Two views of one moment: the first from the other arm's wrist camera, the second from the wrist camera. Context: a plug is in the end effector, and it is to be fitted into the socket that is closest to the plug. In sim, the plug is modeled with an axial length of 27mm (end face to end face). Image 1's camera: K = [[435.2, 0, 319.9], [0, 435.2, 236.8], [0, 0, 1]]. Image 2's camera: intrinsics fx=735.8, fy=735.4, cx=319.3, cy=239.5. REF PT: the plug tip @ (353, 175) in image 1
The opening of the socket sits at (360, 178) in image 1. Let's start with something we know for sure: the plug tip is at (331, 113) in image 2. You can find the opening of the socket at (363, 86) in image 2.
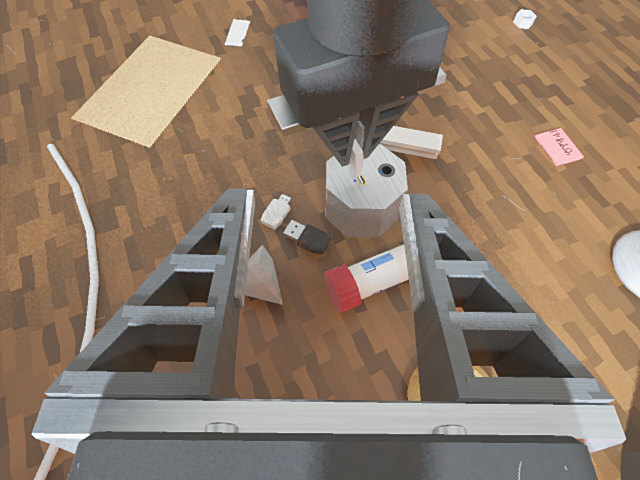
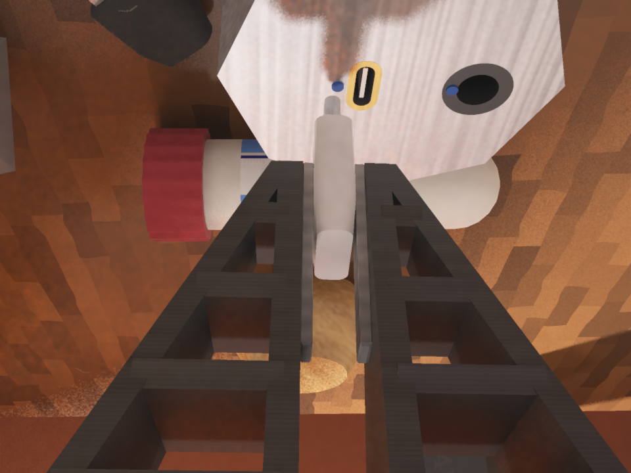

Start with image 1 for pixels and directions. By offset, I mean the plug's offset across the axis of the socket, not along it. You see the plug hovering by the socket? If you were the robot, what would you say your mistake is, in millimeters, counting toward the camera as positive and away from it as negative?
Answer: +2.6 mm

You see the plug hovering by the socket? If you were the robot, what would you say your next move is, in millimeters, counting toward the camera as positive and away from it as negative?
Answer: -2.6 mm

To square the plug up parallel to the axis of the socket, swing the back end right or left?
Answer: right

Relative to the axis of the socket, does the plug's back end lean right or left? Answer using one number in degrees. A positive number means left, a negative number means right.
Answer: 2

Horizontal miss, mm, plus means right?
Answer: -4.9 mm

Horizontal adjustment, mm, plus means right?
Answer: 4.9 mm
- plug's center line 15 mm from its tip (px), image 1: (354, 160)
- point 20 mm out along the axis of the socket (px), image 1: (363, 159)
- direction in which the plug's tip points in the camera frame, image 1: [0.03, 0.49, 0.87]
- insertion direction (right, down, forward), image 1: [-0.01, 0.48, 0.88]
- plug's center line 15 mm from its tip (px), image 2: (332, 186)
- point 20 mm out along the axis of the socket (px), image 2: (371, 182)
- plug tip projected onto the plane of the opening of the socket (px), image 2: (330, 84)
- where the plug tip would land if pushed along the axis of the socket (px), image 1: (352, 181)

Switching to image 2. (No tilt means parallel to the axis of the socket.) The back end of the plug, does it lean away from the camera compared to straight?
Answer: No

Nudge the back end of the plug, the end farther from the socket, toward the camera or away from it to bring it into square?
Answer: Away from it

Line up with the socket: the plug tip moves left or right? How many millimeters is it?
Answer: right, 5.5 mm

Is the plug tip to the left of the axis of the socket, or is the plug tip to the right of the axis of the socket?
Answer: left
